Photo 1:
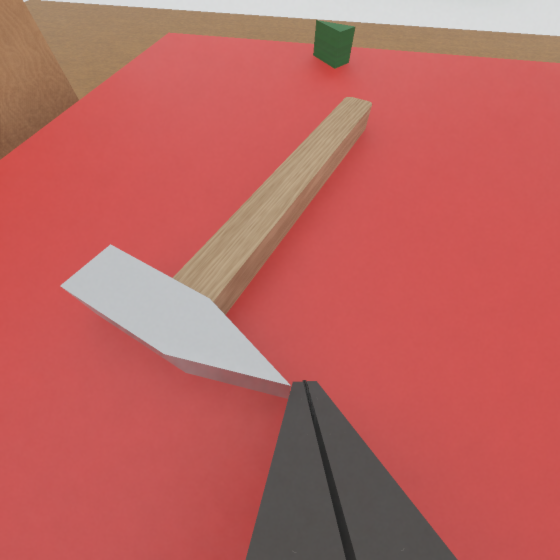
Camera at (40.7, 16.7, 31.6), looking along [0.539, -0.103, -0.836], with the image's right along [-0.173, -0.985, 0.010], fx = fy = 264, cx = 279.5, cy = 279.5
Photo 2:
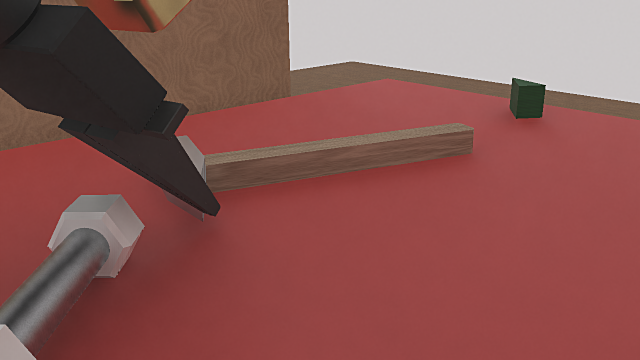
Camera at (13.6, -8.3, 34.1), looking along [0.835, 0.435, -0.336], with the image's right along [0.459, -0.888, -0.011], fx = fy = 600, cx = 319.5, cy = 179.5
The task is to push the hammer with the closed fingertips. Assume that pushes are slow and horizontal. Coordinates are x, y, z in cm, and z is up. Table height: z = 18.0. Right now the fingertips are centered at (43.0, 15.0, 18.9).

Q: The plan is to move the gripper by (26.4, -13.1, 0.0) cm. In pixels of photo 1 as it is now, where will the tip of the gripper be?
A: (370, 101)

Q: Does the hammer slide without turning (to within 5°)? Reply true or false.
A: true
